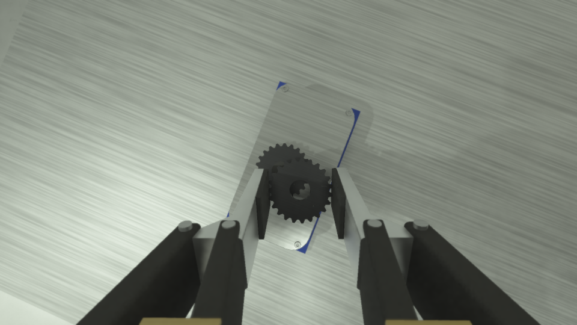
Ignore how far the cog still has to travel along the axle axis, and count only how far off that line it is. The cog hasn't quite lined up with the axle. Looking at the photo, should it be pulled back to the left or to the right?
It should be pulled back to the left.

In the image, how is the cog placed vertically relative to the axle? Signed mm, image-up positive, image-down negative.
-10 mm
